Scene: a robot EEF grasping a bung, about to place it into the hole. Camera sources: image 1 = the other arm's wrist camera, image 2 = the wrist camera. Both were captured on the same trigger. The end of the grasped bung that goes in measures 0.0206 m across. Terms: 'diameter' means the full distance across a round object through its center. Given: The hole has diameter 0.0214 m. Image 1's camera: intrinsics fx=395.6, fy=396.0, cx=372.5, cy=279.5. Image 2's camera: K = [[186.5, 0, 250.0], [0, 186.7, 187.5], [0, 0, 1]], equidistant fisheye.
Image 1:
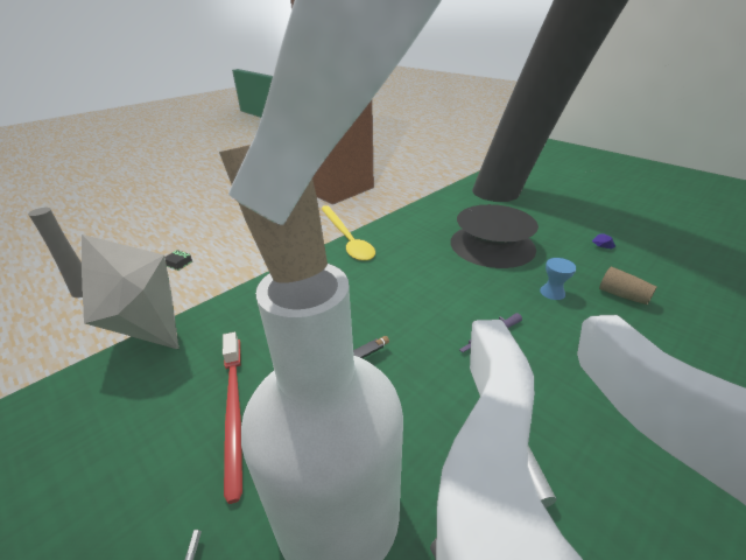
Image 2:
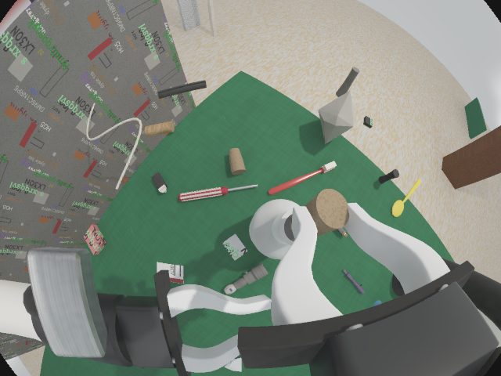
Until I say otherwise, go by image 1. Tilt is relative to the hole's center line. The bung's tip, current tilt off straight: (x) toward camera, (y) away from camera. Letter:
x
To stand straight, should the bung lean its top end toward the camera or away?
toward
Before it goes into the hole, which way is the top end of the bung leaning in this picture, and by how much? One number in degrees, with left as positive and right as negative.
7.6°
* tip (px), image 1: [300, 270]
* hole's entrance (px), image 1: [303, 286]
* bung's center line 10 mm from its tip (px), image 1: [290, 239]
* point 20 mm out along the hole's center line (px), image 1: [294, 229]
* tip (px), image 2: [301, 226]
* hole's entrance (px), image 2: [298, 227]
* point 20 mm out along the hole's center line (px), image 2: [307, 226]
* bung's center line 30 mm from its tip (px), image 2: [326, 212]
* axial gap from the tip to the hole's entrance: 6 mm
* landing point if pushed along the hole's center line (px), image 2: [298, 227]
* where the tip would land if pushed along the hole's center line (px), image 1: [302, 286]
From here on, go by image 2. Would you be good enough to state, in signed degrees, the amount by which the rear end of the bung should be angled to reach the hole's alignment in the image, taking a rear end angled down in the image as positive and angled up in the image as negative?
+11.4°
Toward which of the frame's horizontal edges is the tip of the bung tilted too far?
Toward the bottom edge
